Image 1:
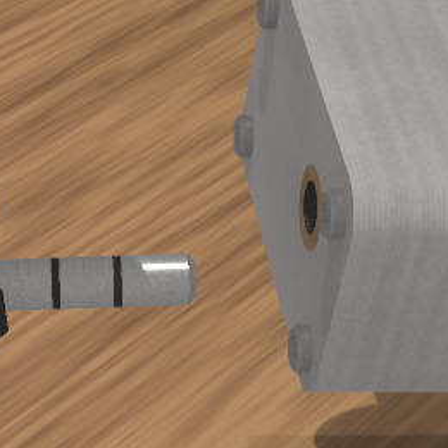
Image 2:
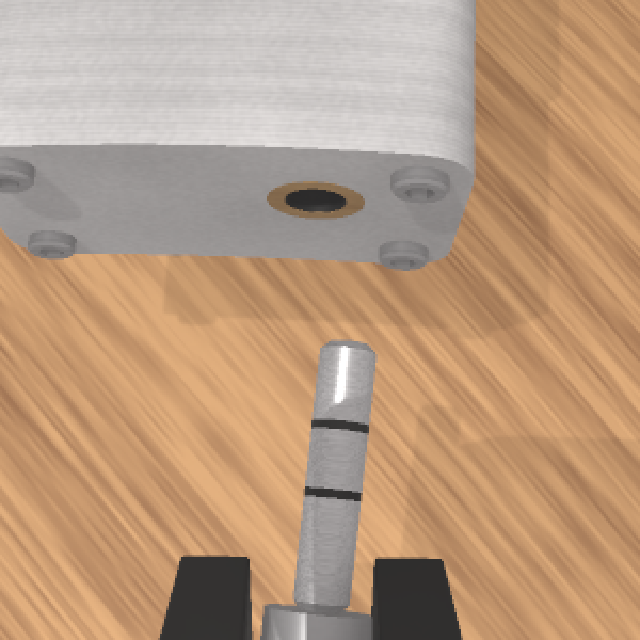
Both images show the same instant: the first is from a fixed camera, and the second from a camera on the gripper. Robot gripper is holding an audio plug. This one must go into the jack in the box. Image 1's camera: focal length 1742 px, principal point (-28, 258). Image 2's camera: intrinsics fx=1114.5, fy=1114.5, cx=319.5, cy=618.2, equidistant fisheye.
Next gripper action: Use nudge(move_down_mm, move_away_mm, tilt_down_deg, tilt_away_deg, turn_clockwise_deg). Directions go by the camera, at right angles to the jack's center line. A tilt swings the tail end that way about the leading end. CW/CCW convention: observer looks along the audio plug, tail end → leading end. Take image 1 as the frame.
nudge(-8.8, -1.8, -2, -6, 0)
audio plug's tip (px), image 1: (194, 279)
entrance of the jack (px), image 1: (310, 207)
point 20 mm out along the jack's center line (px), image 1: (147, 206)
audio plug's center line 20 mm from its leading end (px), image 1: (31, 284)
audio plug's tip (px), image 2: (349, 343)
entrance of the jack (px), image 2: (315, 200)
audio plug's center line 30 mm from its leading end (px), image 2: (320, 611)
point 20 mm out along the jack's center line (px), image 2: (305, 378)
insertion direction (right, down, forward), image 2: [0.05, -1.00, 0.02]
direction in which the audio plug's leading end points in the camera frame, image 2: [0.11, -0.99, -0.08]
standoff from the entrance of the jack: 13.9 mm
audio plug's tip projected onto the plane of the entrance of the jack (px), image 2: (354, 228)
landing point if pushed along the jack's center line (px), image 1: (306, 279)
